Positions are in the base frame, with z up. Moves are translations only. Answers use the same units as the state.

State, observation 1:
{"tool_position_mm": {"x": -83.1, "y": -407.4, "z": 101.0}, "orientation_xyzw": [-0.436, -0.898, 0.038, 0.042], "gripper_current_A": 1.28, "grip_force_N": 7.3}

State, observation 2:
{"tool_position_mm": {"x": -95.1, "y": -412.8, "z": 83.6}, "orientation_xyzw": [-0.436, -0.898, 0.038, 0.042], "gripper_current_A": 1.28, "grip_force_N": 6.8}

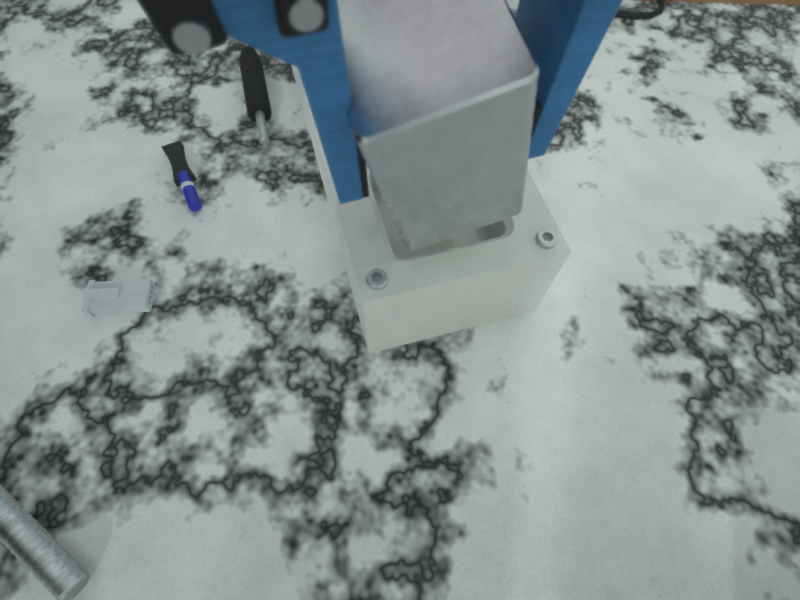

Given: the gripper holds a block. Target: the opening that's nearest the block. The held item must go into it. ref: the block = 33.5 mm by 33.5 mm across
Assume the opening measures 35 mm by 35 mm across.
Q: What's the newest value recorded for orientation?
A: [-0.436, -0.898, 0.038, 0.042]
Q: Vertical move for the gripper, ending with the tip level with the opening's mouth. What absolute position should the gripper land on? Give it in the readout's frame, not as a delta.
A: {"x": -95.1, "y": -412.8, "z": 74.0}
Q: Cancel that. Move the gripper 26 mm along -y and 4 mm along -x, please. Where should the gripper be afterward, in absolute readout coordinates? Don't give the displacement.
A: {"x": -99.1, "y": -438.8, "z": 83.6}
